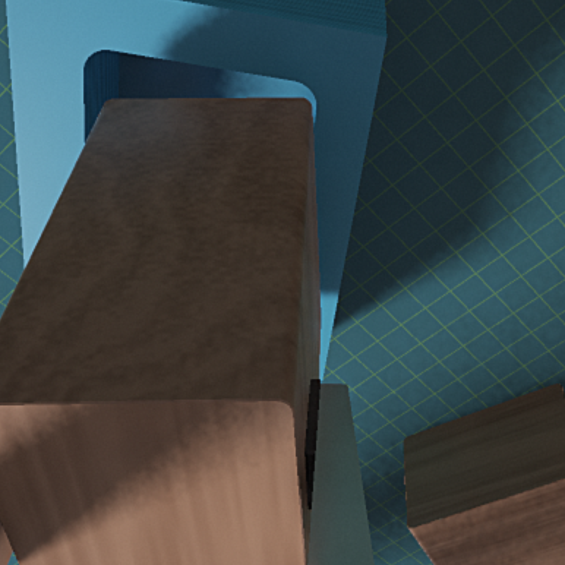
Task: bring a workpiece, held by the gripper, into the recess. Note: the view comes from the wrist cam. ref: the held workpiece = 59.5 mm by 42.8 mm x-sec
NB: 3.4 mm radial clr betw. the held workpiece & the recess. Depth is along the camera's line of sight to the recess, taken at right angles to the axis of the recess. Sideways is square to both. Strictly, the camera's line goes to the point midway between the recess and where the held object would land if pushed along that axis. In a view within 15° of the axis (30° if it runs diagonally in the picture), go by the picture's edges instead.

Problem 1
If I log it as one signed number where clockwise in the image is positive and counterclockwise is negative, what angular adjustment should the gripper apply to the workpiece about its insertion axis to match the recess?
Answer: 10.0°
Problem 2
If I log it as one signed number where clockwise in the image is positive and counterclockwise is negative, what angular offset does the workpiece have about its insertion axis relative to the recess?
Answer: -10.0°
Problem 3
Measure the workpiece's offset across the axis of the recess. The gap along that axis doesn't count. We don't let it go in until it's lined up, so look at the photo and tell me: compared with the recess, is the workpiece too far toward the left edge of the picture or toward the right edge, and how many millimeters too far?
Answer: Toward the right edge, 7 mm
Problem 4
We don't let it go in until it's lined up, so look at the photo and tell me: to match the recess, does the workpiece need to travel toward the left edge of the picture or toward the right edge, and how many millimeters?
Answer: Toward the left edge, 7 mm
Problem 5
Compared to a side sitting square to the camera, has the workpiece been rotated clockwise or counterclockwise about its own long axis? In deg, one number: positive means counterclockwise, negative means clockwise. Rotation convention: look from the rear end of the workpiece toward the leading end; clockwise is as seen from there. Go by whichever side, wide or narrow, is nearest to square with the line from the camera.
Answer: 15.2
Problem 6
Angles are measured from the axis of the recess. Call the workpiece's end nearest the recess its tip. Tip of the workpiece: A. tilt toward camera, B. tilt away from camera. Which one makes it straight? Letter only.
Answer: B
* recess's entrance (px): (194, 204)
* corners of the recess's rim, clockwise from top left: (82, 45), (320, 85), (284, 332), (87, 304)
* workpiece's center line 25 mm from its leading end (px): (209, 287)
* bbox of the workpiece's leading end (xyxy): [101, 96, 321, 325]
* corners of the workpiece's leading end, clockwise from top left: (101, 98), (312, 96), (321, 322), (148, 325)
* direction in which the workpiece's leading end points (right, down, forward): [-0.02, -0.64, 0.77]
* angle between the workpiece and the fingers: 3.3°
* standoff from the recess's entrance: 7 mm
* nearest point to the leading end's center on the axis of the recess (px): (189, 219)
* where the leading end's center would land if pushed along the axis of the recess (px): (226, 206)
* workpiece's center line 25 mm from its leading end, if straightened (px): (205, 282)
